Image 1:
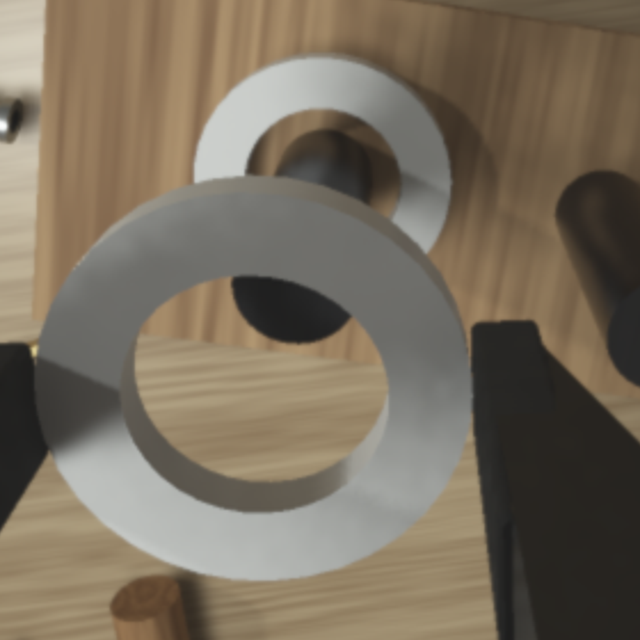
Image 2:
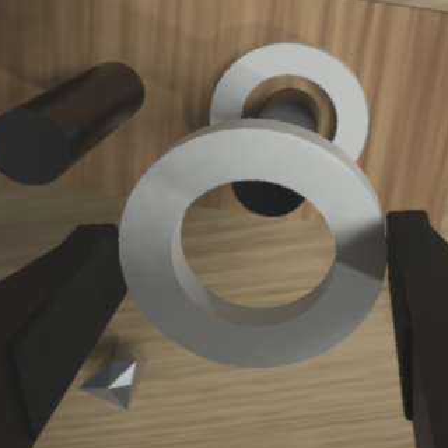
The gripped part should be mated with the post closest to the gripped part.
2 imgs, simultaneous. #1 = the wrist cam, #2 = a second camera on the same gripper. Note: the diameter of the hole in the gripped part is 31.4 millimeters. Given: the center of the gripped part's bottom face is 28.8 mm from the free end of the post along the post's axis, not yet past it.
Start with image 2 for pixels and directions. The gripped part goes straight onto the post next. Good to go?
Yes. It's lined up and straight, so slide it straight on.
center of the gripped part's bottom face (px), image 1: (262, 372)
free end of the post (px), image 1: (296, 286)
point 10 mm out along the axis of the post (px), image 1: (288, 314)
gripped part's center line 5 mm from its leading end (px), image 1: (257, 392)
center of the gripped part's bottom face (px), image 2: (259, 239)
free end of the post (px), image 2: (270, 180)
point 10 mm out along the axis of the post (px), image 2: (265, 197)
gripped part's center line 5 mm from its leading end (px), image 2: (255, 251)
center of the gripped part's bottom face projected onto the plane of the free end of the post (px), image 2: (275, 184)
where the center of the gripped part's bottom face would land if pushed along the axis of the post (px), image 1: (289, 280)
